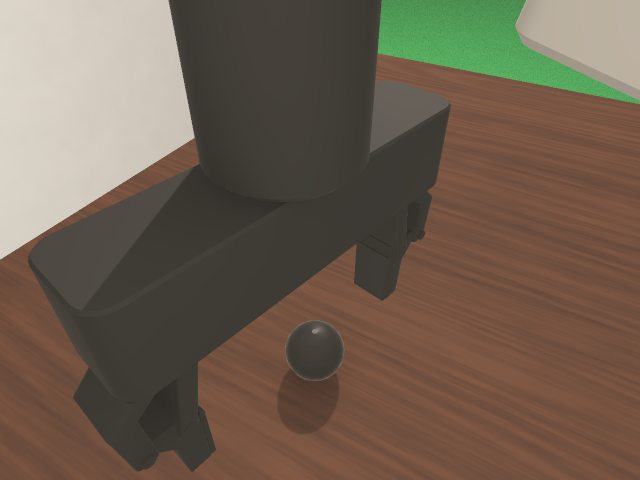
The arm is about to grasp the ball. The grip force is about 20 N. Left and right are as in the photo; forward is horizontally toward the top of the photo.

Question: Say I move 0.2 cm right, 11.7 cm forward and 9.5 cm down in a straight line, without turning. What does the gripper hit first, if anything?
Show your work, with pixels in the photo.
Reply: Path of the gripper's tip: [295, 353] to [308, 301]
Height above the table: 12.4 cm to 2.8 cm
Nothing is in the way.
Answer: Nothing
